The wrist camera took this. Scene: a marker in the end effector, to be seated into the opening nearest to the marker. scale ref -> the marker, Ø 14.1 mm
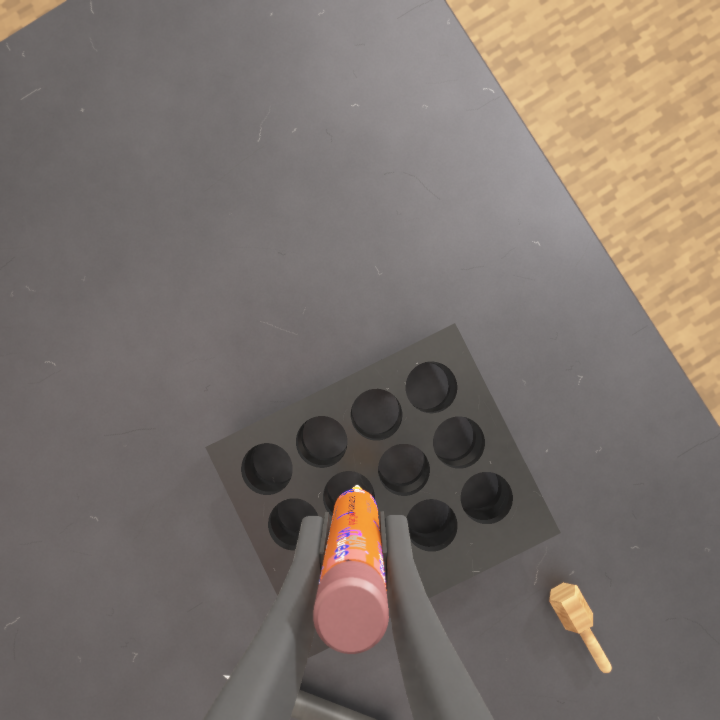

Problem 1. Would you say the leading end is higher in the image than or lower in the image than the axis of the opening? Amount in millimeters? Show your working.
Leading end at (357, 486), opening at (348, 497)
Gap along the axis ≈ 11.7 mm
Pushed straight in, it lands at (357, 479)
Its miss has a component of 17.6 px toward the top of the picture
Scale that way ≈ 2.41 px/mm
Offset = 17.6 / 2.41 = 7.3 mm
So: 7.3 mm higher
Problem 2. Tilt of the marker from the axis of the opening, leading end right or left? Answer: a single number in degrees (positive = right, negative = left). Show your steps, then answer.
Leading end at (357, 486)
50 mm back along its center line: (354, 533)
If it were straight, that would be at (353, 533)
The difference has a component of 1.4 px right
At about 3.58 px/mm, that's 1.4 / 3.58 = 0.4 mm
Its rear end leans asin(0.4 / 50) = 0° that way
So: 0
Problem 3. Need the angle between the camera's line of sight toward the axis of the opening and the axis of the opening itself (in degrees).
16
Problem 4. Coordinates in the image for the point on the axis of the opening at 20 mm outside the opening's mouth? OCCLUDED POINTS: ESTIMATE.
(346, 512)
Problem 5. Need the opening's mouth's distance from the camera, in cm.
19.6 cm
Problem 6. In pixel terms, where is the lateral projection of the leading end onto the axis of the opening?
(347, 505)
